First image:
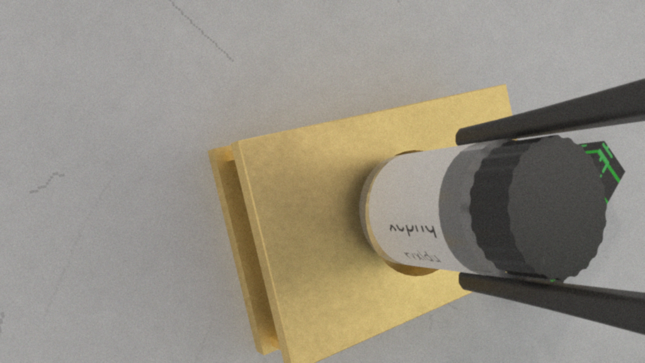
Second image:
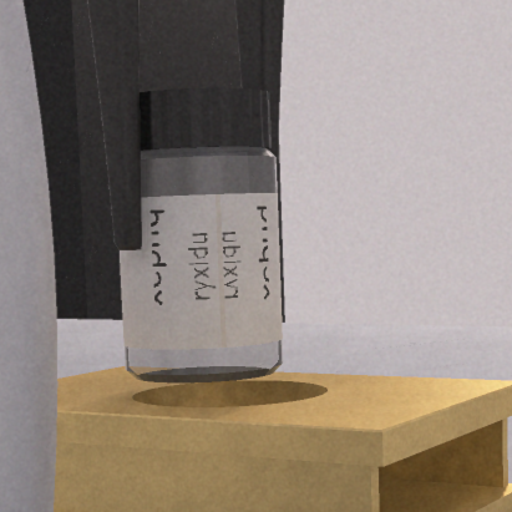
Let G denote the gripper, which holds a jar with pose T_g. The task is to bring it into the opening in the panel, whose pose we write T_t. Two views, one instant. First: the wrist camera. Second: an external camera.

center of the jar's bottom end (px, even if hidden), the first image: (401, 209)
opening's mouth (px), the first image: (418, 212)
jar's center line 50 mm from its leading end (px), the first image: (521, 207)
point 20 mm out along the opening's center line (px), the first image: (458, 212)
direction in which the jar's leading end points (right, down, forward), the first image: [-0.47, 0.05, 0.88]
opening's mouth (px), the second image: (229, 392)
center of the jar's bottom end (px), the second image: (204, 374)
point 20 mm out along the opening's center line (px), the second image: (226, 301)
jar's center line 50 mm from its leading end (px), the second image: (195, 148)
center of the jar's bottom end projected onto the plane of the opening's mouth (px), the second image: (205, 389)
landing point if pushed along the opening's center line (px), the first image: (395, 209)

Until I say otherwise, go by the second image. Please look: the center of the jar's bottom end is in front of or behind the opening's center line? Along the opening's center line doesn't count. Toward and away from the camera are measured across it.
behind

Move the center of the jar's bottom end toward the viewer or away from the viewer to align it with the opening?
toward

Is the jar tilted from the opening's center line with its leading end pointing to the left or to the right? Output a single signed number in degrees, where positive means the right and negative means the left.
0

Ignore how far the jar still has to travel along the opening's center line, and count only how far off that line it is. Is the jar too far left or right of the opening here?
left

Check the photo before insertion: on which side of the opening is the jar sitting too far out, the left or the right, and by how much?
The left, 5 mm
